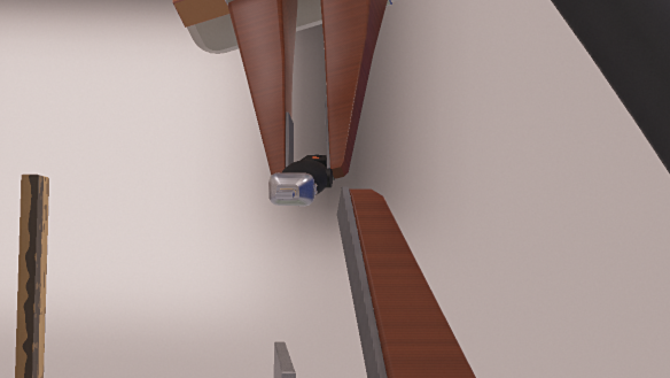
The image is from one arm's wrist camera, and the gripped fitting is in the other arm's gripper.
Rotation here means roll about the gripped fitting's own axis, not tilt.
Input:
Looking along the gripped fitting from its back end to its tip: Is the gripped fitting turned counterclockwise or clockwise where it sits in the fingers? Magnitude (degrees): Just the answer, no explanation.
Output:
Counterclockwise, 15°
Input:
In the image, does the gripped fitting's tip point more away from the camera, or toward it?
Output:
Toward
